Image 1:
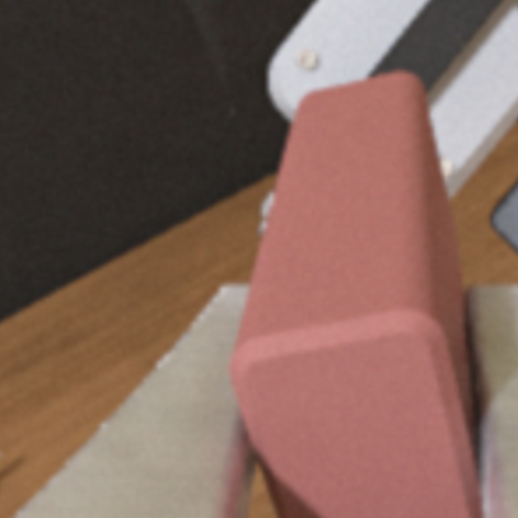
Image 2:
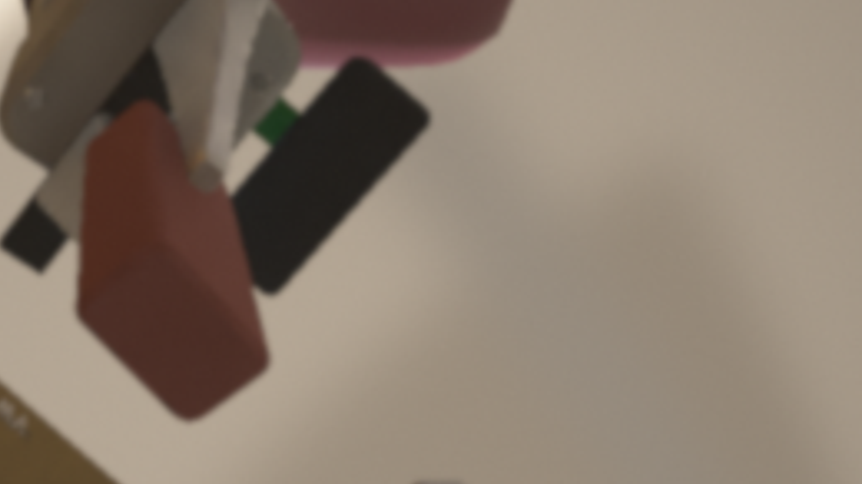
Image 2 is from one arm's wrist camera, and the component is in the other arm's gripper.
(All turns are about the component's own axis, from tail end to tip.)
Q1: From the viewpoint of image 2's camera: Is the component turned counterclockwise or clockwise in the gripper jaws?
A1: Clockwise
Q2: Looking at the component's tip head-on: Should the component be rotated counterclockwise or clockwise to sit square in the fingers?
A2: Counterclockwise
